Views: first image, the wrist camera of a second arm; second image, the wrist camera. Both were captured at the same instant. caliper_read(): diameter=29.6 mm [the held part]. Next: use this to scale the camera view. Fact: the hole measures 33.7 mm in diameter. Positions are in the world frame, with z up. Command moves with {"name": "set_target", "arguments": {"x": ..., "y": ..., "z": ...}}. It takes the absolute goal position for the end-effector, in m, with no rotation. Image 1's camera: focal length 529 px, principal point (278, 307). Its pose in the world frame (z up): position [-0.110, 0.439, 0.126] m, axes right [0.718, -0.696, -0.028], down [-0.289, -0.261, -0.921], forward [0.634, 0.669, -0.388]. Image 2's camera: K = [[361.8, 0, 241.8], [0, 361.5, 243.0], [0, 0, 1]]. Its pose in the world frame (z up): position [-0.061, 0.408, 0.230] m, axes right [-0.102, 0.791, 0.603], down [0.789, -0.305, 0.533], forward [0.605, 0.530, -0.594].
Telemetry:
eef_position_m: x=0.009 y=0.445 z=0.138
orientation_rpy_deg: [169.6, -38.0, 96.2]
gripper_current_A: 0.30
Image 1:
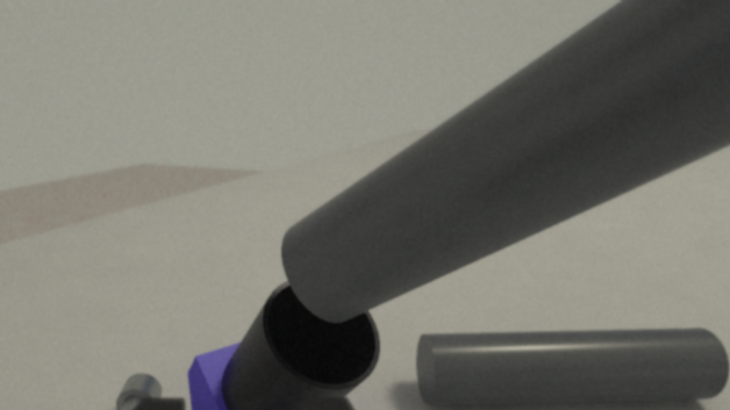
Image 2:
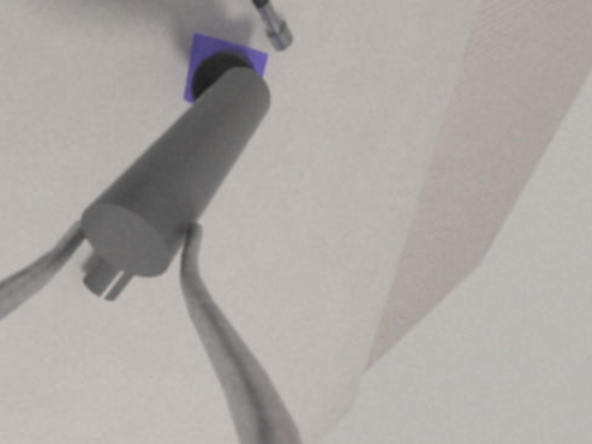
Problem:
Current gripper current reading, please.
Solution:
0.30 A
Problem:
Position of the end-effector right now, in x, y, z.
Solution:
x=0.009 y=0.445 z=0.138
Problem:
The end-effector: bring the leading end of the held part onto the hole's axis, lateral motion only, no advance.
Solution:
{"name": "set_target", "arguments": {"x": 0.009, "y": 0.437, "z": 0.131}}
